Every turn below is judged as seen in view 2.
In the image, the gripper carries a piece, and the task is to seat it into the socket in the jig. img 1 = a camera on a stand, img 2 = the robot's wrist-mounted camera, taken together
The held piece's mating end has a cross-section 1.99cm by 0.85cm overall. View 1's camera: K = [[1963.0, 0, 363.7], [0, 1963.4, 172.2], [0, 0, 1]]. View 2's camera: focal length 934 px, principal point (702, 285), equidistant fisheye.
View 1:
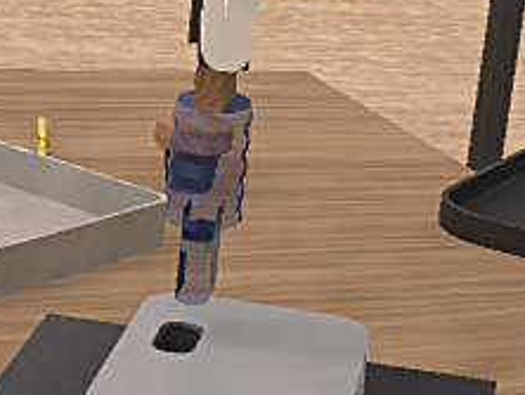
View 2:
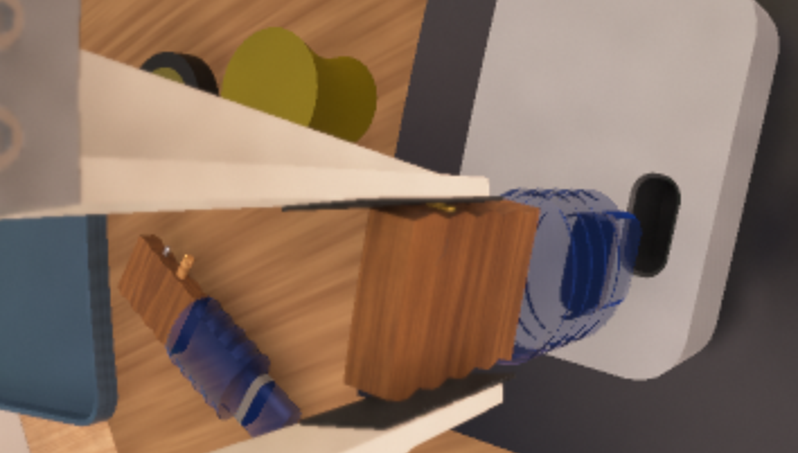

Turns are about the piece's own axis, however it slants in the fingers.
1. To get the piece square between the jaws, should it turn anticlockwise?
yes
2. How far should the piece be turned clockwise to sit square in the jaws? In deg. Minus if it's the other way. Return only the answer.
-16.3
